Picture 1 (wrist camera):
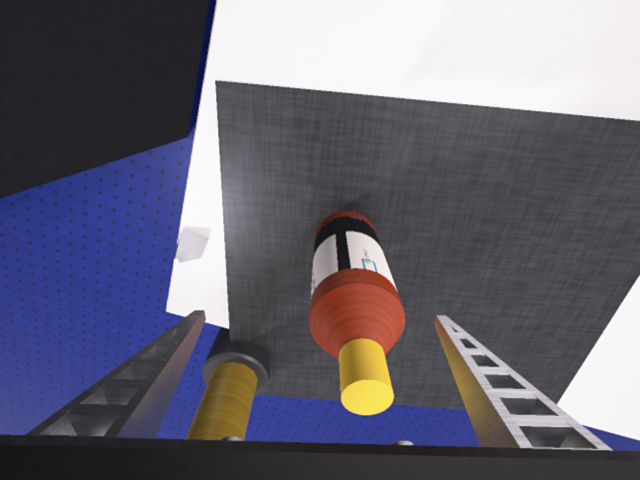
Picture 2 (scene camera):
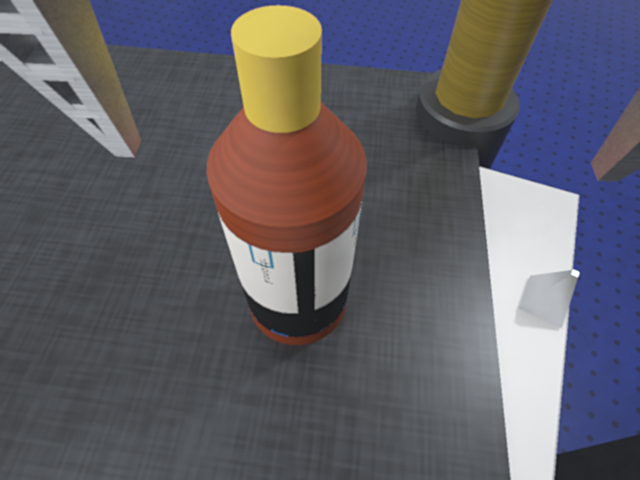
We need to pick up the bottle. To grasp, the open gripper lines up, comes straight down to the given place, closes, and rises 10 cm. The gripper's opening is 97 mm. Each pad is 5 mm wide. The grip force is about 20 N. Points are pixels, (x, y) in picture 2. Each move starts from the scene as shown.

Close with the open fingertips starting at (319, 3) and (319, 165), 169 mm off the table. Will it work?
No.

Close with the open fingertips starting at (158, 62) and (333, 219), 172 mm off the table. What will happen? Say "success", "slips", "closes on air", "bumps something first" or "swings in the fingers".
closes on air

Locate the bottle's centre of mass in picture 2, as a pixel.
(293, 235)

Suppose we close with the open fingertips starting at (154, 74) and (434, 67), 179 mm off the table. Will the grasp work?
Yes

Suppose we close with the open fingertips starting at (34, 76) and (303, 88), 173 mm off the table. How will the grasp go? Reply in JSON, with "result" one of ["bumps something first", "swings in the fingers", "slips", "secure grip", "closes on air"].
{"result": "bumps something first"}

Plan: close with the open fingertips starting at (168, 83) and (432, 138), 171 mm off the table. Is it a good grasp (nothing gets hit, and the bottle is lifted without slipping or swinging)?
Yes
